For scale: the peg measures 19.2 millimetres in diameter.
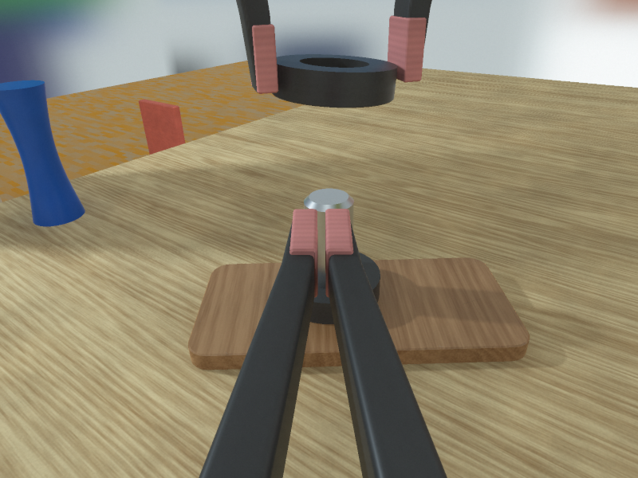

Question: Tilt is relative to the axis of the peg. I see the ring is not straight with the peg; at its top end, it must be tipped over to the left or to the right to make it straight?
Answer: It must be tipped to the left.
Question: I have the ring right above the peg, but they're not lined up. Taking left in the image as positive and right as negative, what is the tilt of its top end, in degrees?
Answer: -3.7°
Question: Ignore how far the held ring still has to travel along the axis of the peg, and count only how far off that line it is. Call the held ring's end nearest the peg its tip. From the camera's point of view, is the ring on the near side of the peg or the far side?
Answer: The far side.
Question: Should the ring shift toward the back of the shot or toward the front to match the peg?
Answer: Toward the front
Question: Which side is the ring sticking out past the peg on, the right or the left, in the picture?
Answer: right
